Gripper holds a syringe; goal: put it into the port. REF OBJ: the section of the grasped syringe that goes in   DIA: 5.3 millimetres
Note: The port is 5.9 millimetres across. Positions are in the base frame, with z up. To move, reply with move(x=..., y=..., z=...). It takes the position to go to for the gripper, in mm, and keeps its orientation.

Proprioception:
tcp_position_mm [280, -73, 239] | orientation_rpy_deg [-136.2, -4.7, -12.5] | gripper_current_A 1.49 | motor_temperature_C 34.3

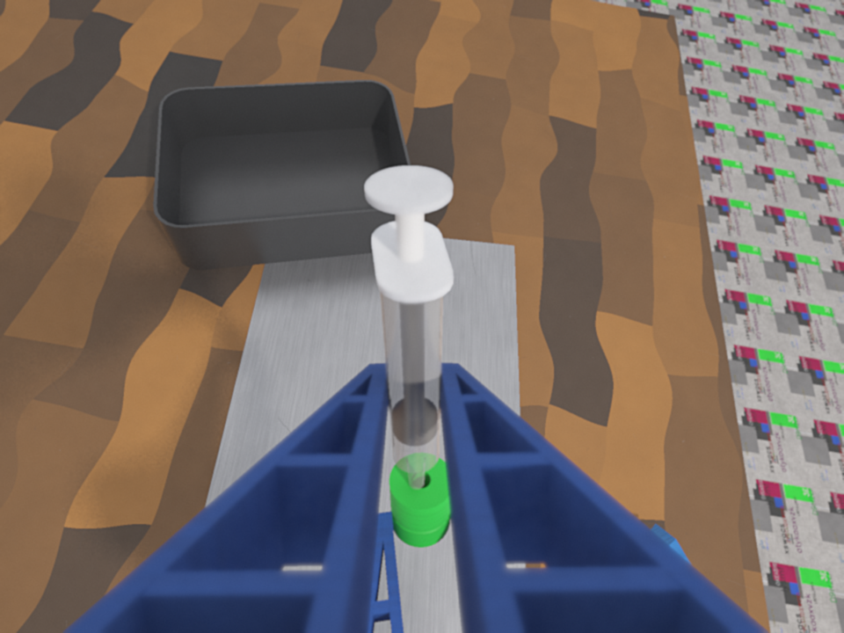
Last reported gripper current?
1.49 A
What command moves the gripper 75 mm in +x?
move(x=355, y=-73, z=239)
